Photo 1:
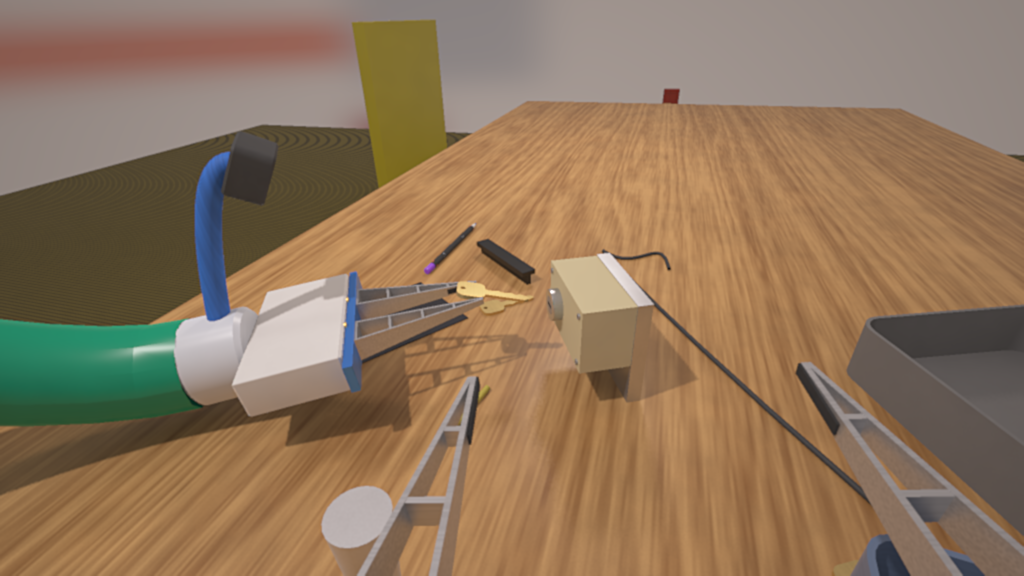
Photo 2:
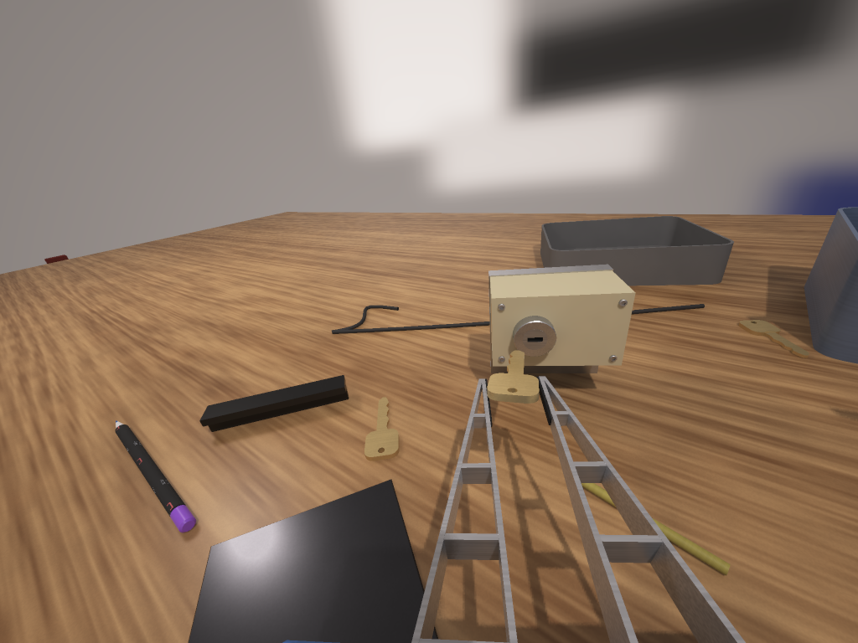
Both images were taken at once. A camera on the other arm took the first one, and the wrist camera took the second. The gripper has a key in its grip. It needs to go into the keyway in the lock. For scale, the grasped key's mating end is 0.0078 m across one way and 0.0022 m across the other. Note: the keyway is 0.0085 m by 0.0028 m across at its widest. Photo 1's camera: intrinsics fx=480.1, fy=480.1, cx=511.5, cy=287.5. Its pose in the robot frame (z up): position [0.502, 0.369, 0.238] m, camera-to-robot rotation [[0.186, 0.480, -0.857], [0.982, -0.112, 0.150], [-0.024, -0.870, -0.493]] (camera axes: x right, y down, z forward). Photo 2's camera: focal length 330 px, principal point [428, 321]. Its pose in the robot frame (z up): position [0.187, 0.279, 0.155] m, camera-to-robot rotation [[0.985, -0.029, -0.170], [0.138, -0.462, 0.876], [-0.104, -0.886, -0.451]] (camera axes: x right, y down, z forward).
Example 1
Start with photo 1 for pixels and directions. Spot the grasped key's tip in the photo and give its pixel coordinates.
[528, 299]
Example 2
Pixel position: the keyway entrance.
[549, 305]
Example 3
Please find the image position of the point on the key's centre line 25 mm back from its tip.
[495, 294]
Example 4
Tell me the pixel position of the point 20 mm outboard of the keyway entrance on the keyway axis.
[522, 308]
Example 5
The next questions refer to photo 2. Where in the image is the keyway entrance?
[535, 339]
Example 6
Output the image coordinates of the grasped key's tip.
[517, 352]
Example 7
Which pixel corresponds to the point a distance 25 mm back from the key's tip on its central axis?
[514, 370]
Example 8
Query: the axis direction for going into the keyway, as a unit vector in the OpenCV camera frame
[0.14, -0.46, 0.88]
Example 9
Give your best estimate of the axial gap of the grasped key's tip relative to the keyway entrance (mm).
13.4
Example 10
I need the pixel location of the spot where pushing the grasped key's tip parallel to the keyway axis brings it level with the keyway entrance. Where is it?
[514, 339]
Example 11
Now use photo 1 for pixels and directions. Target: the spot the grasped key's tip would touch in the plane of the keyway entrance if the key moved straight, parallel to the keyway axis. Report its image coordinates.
[545, 297]
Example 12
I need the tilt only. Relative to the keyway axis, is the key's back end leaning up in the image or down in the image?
up
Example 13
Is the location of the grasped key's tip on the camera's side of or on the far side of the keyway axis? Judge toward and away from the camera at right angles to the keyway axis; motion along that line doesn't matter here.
far side
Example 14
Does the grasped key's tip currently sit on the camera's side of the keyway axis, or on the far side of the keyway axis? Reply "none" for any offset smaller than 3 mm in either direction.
far side
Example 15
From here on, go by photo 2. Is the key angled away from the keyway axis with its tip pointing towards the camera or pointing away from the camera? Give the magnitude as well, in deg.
14° away
